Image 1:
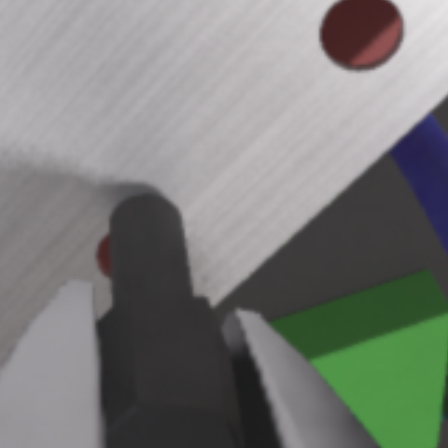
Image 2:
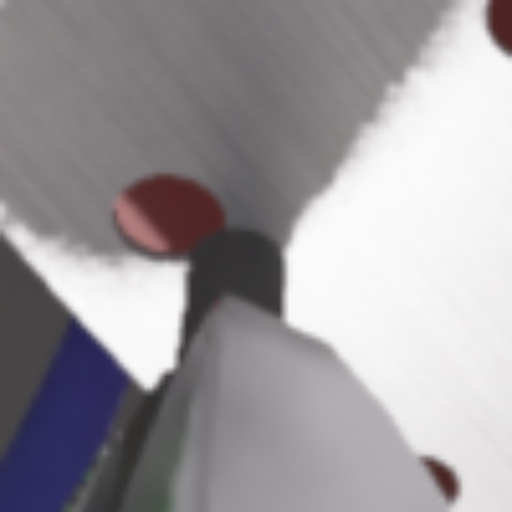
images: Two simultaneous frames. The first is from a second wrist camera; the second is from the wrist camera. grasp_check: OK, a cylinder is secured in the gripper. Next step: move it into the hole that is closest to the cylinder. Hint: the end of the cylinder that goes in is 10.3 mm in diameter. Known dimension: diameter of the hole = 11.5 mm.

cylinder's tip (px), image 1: (145, 224)
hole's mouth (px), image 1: (134, 256)
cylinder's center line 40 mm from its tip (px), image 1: (165, 441)
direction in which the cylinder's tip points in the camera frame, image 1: [0.00, -0.69, 0.72]
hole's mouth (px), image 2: (169, 220)
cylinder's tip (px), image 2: (237, 268)
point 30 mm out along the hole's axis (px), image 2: (139, 418)
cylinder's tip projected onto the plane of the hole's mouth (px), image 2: (239, 249)
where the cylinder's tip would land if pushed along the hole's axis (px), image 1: (144, 212)

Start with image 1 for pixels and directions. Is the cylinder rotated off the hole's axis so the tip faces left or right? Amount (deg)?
left, 0.3°

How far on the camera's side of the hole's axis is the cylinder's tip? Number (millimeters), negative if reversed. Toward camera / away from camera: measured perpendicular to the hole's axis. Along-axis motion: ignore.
7.7

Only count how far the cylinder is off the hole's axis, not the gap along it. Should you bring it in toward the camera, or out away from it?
Out away from it

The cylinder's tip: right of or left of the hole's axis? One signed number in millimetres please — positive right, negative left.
1.9

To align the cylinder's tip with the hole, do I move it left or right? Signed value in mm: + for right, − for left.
-1.9

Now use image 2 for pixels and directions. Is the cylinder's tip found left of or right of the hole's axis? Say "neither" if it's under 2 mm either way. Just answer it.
right
